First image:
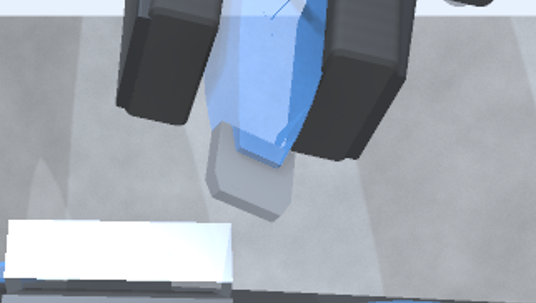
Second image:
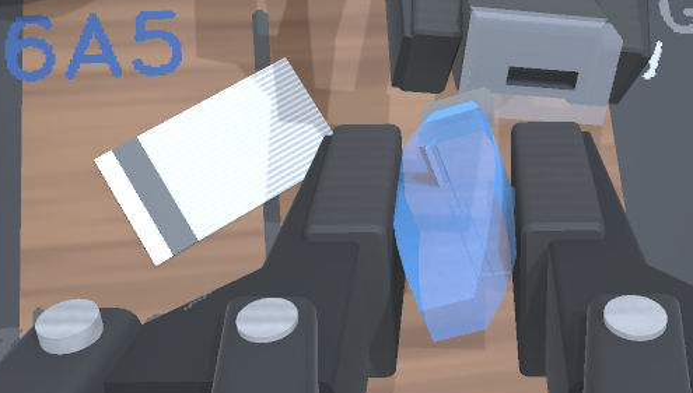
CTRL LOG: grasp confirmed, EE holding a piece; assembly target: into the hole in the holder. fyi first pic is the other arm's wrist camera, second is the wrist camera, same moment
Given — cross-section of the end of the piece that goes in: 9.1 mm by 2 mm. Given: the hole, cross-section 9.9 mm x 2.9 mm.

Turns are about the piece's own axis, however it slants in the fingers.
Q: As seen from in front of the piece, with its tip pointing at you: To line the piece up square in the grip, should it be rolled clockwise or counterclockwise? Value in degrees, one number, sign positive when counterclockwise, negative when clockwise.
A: +17
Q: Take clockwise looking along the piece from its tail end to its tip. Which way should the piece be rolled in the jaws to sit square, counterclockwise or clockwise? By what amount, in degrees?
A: Clockwise, 17 degrees
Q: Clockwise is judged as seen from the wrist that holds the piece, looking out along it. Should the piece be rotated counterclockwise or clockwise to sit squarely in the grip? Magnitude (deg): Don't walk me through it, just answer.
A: Clockwise, 17 degrees
